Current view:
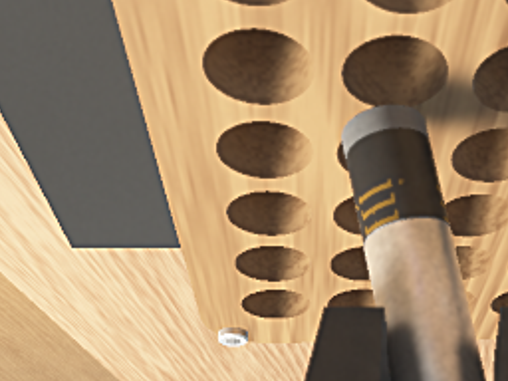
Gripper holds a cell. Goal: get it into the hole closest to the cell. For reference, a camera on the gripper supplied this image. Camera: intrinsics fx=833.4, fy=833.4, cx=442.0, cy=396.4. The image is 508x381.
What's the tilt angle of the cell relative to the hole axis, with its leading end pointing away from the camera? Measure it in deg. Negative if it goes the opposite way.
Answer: -4
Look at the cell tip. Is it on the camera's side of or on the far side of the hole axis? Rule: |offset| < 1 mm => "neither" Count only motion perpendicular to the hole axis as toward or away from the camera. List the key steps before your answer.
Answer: Leading end at [383, 128], hole at [395, 74]
Gap along the axis ≈ 4.0 mm
Pushed straight in, it lands at [381, 101]
Its miss has a component of 26.0 px away from the camera
Scale that way ≈ 5.53 px/mm
Offset = 26.0 / 5.53 = 4.7 mm
Answer: Far side
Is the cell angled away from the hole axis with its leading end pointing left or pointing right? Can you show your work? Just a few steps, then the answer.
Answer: Leading end at [383, 128]
30 mm back along its center line: [433, 356]
If it were straight, that would be at [399, 354]
The difference has a component of 33.9 px right
At about 8.88 px/mm, that's 33.9 / 8.88 = 3.8 mm
Its tail end leans asin(3.8 / 30) = 7° that way, so its leading end points left
Answer: Left
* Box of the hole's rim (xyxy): [341, 35, 448, 108]
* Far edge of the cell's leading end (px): [384, 150]
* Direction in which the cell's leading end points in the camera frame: [-0.21, -0.95, 0.25]
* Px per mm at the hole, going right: 8.4
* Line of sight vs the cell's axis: 57°
